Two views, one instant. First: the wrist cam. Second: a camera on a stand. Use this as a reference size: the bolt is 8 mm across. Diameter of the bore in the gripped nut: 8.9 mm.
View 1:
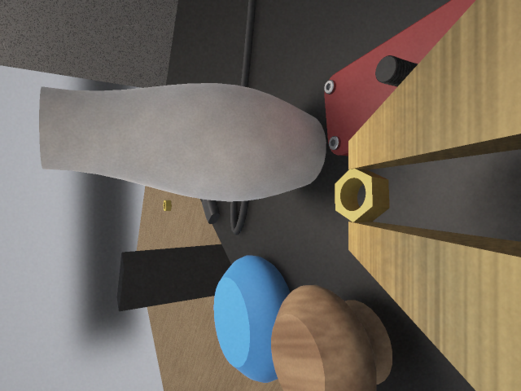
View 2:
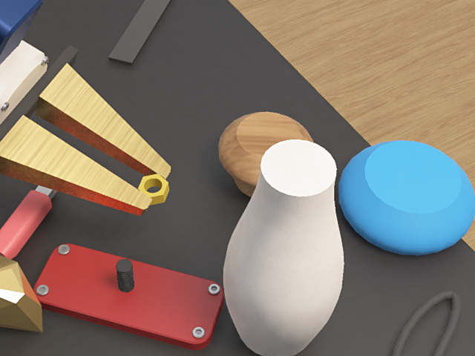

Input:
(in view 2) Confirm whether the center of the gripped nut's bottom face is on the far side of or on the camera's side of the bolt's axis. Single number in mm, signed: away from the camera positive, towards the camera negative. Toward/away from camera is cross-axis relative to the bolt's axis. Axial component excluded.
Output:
33.9
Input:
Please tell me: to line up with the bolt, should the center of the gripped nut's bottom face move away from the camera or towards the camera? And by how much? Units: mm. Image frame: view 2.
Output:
33.9 mm towards
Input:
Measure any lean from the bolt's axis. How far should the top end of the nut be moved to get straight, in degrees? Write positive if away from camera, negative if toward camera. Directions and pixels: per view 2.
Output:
+4°
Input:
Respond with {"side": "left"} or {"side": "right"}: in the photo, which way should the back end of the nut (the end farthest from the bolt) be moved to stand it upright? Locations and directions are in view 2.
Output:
{"side": "right"}
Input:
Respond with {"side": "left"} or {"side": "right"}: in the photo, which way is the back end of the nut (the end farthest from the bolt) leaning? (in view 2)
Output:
{"side": "left"}
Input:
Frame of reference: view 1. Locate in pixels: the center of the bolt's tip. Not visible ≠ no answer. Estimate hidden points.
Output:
(385, 69)
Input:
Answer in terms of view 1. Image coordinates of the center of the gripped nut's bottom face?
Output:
(369, 196)
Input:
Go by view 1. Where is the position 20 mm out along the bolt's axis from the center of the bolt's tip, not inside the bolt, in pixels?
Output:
(334, 54)
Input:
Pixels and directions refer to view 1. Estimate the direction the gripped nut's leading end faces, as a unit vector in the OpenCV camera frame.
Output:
[0.85, 0.09, 0.52]
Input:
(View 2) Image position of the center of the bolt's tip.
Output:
(124, 265)
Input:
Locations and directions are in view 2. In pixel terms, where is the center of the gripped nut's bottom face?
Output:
(154, 193)
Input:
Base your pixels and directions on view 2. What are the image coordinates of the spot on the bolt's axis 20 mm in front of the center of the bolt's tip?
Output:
(121, 239)
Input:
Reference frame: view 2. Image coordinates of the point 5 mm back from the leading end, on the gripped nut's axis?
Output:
(153, 187)
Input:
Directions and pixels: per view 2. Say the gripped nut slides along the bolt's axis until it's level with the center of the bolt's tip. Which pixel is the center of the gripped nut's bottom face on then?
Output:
(155, 205)
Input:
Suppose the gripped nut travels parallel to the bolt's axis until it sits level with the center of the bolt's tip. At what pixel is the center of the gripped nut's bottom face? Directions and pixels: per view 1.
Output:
(392, 196)
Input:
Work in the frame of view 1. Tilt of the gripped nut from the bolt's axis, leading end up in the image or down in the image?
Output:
Down
